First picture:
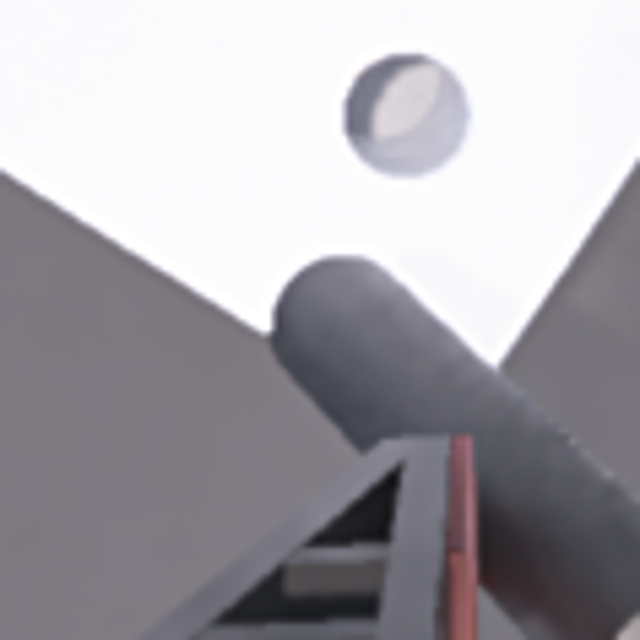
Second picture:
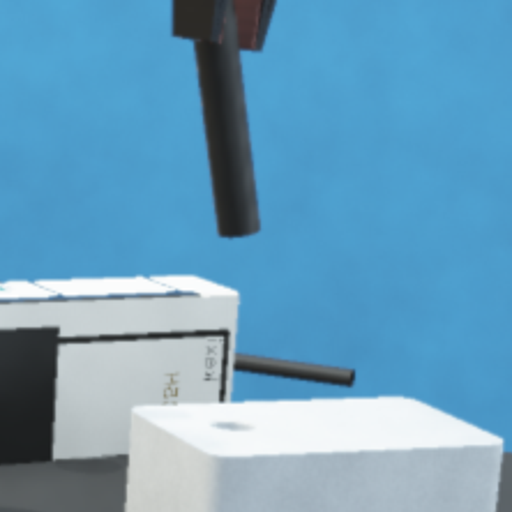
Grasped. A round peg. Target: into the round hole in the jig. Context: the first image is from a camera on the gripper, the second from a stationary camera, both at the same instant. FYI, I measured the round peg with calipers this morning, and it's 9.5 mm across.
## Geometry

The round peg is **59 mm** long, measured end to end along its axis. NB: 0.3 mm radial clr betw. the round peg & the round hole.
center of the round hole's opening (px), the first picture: (406, 116)
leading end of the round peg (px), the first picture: (338, 320)
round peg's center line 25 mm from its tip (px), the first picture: (466, 450)
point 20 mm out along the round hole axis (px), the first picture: (439, 159)
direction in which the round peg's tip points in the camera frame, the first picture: [-0.42, -0.27, 0.87]
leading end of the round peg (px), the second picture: (239, 231)
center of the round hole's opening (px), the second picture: (232, 425)
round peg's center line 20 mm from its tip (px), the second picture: (227, 138)
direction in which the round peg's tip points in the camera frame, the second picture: [0.14, 0.87, 0.48]
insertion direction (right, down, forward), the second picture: [-0.06, 0.92, 0.37]
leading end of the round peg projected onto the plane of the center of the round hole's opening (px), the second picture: (225, 413)
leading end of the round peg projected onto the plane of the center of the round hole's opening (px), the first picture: (288, 211)
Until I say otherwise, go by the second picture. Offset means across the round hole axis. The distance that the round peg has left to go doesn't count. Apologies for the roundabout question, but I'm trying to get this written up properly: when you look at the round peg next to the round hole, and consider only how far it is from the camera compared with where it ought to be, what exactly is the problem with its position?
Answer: It's too far from the camera
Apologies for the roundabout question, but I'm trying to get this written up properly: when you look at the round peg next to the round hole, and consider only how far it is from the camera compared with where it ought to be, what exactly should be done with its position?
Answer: Move it closer to the camera
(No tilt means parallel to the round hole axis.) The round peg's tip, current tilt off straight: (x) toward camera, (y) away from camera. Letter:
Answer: y
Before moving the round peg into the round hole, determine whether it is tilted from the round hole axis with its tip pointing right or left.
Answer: right
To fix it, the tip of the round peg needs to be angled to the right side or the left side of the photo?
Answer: It needs to be angled to the left side.
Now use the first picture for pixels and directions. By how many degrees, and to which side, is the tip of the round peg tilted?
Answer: 12° to the left
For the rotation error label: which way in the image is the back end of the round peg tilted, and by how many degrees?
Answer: Right, 12°
